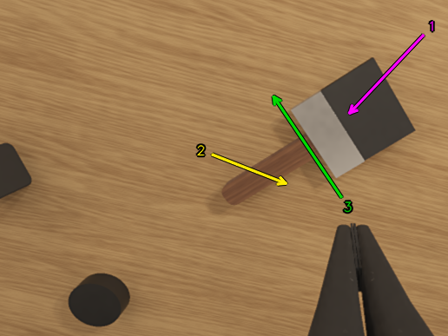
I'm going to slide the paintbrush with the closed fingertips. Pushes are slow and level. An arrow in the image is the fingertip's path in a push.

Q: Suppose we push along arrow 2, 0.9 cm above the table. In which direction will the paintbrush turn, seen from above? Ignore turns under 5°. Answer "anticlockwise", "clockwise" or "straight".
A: anticlockwise
